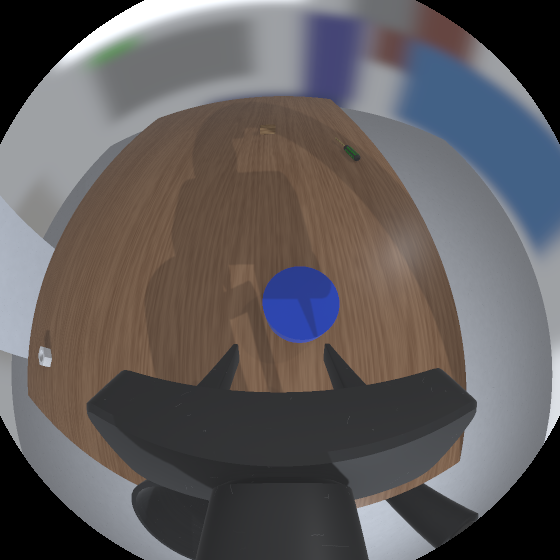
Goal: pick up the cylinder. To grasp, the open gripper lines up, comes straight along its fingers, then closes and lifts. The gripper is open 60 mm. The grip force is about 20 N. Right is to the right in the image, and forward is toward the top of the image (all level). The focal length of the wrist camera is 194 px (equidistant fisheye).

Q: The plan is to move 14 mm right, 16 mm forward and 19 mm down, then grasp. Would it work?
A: No
